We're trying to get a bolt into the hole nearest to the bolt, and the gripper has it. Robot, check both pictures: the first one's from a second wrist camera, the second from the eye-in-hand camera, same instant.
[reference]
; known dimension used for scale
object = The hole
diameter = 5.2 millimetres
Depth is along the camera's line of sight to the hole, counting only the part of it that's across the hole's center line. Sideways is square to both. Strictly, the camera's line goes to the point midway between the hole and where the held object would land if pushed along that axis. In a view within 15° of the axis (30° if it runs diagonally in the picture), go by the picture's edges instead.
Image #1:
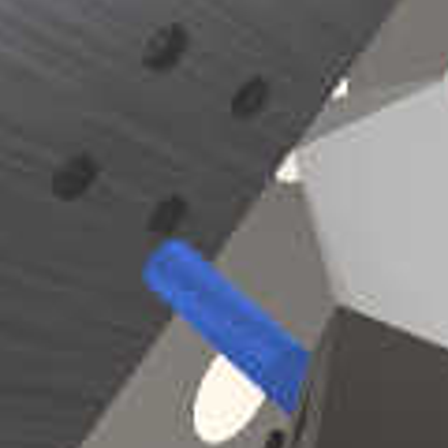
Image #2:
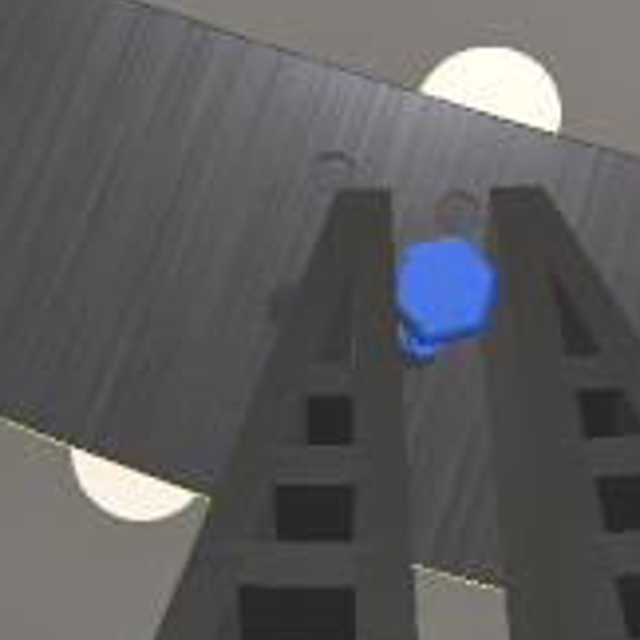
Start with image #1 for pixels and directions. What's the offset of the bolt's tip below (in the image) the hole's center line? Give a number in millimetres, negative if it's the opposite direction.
0

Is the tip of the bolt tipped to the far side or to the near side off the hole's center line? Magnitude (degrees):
0°

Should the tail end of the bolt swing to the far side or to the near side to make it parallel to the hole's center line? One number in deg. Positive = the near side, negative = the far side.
0
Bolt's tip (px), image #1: (164, 261)
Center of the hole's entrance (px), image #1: (74, 177)
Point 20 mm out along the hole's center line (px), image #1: (215, 308)
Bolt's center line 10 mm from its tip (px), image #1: (241, 332)
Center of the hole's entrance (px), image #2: (414, 346)
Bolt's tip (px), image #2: (421, 331)
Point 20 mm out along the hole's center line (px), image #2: (426, 323)
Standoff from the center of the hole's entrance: 13 mm
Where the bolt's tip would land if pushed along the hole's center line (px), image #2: (414, 346)
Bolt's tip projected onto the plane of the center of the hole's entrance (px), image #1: (74, 177)
